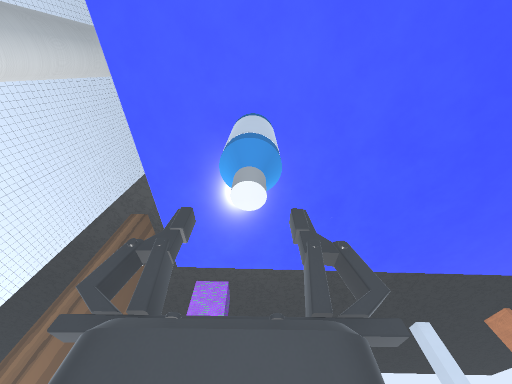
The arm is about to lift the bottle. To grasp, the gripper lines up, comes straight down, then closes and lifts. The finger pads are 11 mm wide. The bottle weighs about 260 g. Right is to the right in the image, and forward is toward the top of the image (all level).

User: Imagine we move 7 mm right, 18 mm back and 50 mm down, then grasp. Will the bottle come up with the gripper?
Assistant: No.

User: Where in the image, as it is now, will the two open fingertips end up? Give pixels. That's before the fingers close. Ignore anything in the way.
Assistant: (220, 194) and (287, 195)

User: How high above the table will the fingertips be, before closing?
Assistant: 123 mm

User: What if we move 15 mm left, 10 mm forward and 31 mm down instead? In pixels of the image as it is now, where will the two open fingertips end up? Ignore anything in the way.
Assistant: (184, 179) and (266, 180)

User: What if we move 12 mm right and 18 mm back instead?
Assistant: (214, 232) and (303, 233)
